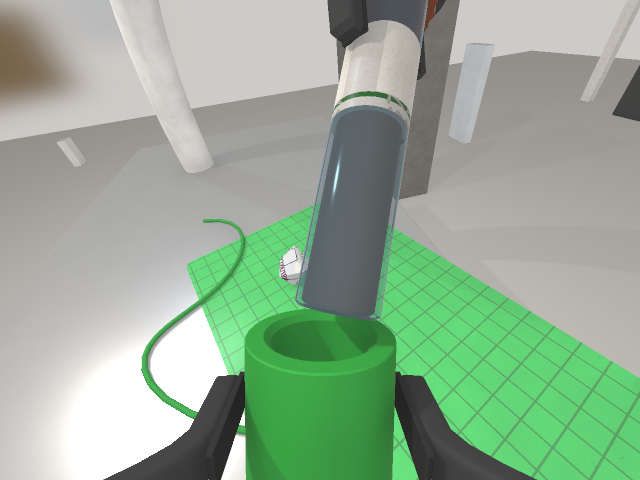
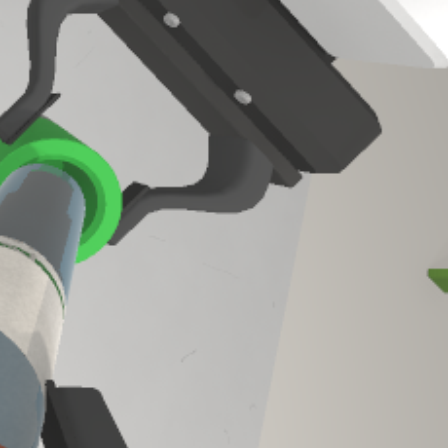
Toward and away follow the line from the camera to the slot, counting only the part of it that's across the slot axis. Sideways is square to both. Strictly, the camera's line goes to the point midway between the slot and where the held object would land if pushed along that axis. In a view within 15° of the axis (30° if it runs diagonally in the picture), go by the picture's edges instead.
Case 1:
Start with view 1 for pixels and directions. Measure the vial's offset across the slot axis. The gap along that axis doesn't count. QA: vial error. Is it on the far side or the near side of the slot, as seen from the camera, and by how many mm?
Far side, 2.2 mm
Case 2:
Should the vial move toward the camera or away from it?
toward
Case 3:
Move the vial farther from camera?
No
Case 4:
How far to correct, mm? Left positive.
4.7 mm
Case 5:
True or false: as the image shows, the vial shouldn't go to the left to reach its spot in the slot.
False
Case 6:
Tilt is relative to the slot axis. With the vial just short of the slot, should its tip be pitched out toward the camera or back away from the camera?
Back away from the camera
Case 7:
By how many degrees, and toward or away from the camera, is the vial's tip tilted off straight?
14 degrees, toward the camera.
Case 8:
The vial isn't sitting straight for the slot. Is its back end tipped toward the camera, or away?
Away
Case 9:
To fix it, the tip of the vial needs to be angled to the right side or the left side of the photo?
It needs to be angled to the right side.
